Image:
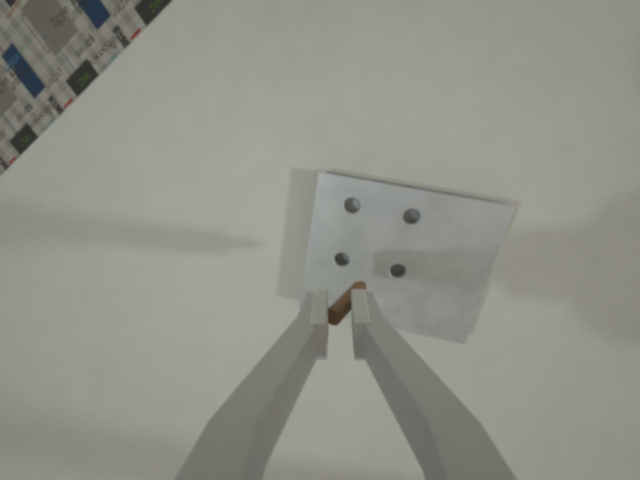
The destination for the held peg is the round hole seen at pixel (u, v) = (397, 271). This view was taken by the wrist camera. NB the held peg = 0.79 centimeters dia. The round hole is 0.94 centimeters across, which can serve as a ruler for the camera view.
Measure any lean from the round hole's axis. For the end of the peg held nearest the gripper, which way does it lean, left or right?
left
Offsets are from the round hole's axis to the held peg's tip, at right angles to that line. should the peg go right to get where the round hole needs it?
yes
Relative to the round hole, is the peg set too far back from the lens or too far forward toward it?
Too far forward toward the lens, 7.2 mm.
